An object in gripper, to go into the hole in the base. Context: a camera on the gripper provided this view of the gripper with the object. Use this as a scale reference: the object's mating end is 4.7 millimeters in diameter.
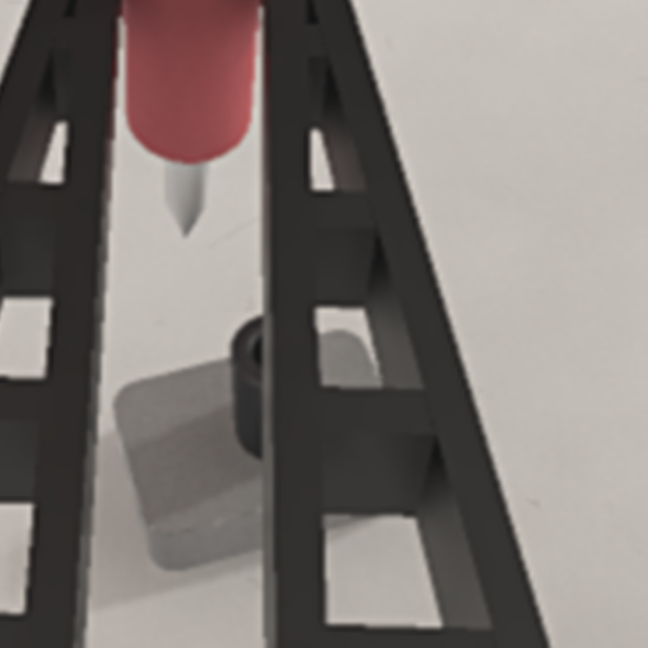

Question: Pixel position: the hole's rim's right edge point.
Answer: (297, 346)
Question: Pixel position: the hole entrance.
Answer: (274, 348)
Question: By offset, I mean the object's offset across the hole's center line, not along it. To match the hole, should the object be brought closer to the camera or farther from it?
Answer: Closer
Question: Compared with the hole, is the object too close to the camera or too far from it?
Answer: Too far
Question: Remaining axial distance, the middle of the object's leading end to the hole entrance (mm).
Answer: 19.5 mm
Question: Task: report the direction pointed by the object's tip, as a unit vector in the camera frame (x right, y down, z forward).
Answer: [0.00, 0.68, 0.73]
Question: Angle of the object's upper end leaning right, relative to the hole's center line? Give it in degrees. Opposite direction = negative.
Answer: 4
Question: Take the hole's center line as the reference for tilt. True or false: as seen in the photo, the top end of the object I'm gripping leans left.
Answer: False
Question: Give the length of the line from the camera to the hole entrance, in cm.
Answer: 21.8 cm
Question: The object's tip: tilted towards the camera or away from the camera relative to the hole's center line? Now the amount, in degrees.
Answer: Away, 7 degrees
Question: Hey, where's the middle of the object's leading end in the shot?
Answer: (185, 234)
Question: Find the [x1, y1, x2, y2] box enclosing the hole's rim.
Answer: [252, 329, 297, 367]
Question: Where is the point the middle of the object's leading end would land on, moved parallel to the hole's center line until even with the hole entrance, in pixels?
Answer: (194, 341)
